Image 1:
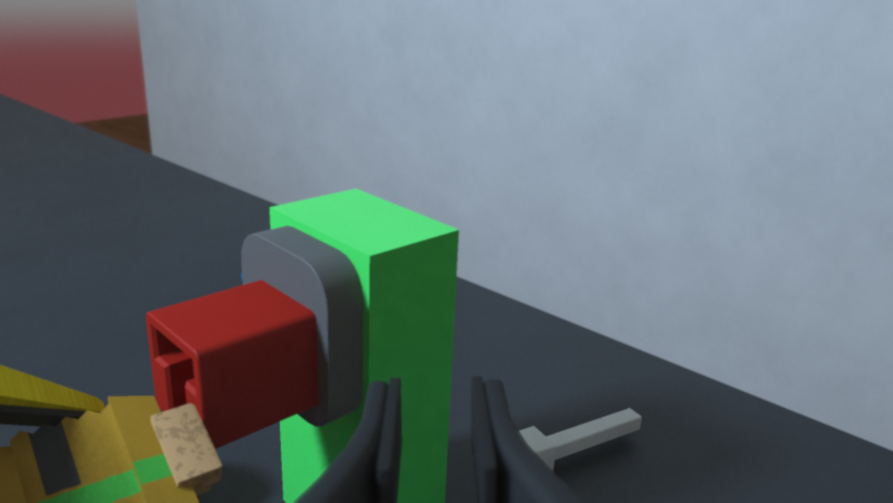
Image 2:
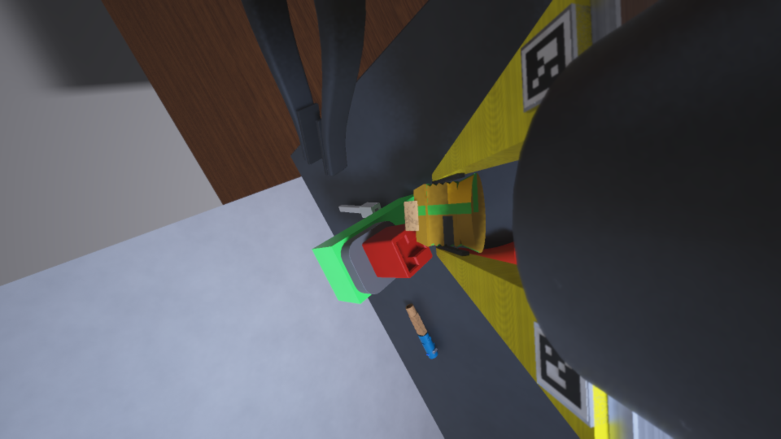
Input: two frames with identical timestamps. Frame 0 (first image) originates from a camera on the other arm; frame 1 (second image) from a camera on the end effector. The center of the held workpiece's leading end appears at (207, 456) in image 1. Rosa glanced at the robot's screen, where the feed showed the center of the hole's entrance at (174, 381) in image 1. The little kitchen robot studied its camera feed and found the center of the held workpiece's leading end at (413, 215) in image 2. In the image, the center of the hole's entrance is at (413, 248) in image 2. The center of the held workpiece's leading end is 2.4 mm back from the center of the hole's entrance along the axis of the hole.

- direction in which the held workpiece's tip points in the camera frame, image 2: [-0.73, 0.03, 0.68]
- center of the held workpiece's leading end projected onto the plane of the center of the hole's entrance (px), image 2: (411, 216)
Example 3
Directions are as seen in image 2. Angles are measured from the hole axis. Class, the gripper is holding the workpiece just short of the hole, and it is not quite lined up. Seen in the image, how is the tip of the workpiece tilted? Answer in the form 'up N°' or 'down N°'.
up 7.0°
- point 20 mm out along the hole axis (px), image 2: (435, 247)
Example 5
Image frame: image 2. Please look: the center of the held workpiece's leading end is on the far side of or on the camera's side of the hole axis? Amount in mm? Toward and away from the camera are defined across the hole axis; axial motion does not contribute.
far side, 2.3 mm
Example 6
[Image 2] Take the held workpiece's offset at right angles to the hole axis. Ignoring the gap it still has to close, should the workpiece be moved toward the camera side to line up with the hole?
Yes
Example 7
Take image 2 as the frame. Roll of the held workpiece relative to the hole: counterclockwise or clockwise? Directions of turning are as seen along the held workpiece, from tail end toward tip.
clockwise
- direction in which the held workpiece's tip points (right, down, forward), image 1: [0.82, -0.21, 0.54]
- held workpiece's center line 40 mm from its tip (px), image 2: (464, 213)
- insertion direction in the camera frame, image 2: [-0.67, 0.15, 0.73]
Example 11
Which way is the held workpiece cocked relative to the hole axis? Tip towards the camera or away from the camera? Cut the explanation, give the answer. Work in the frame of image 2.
towards
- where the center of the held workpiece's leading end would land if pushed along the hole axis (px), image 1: (216, 452)
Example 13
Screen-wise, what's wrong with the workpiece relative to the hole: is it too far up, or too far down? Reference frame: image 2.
It's too far up on the screen.
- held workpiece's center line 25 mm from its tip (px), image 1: (98, 495)
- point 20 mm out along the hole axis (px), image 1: (95, 409)
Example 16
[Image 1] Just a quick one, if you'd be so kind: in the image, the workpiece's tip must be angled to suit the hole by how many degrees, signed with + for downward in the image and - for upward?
-3.4°
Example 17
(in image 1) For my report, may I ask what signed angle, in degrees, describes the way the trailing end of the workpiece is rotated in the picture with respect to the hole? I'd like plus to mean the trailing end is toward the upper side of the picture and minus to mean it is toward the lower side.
+3.4°
